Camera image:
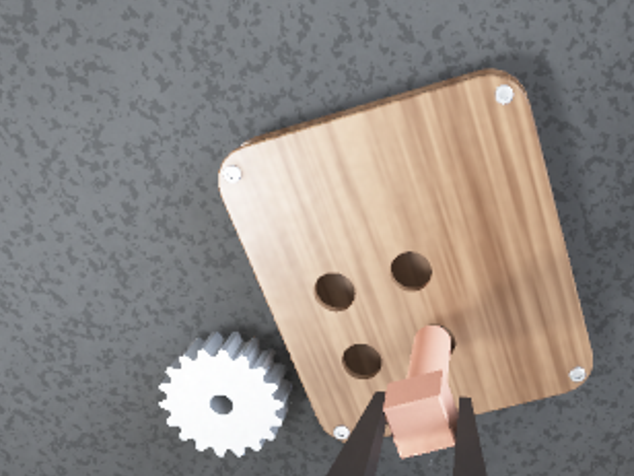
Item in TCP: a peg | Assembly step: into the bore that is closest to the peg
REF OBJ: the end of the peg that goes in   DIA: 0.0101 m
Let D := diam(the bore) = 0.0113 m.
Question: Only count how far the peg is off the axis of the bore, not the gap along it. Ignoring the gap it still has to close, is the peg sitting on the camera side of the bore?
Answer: Yes
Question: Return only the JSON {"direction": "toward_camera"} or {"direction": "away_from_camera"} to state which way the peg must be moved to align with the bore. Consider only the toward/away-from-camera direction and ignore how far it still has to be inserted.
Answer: {"direction": "away_from_camera"}
